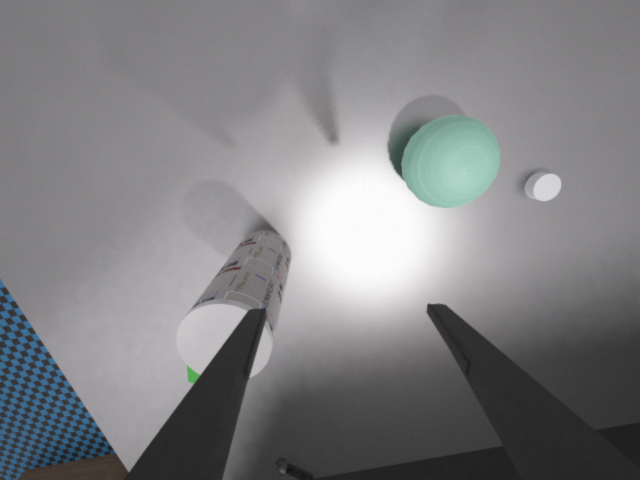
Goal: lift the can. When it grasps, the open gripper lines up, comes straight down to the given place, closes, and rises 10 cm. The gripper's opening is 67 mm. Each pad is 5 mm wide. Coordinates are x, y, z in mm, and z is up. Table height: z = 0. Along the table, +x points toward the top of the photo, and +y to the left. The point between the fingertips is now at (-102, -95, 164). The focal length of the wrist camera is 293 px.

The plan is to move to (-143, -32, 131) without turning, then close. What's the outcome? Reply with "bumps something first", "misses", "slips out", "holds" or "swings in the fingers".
holds

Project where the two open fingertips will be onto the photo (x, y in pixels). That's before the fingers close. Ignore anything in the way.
(169, 341) and (286, 338)

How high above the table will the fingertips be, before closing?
131 mm

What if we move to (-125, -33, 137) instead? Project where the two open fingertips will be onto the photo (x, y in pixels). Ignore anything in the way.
(161, 319) and (287, 316)

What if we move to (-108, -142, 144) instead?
(370, 297) and (506, 294)
